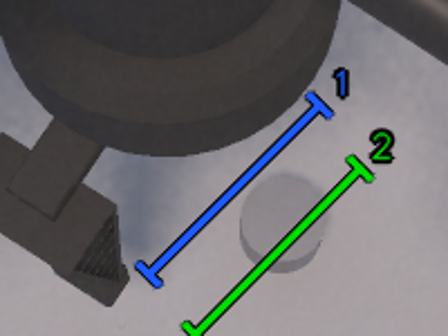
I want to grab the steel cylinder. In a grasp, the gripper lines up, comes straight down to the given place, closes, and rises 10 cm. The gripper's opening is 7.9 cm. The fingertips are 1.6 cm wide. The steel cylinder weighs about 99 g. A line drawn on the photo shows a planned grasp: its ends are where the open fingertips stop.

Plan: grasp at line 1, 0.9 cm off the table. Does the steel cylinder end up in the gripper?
No
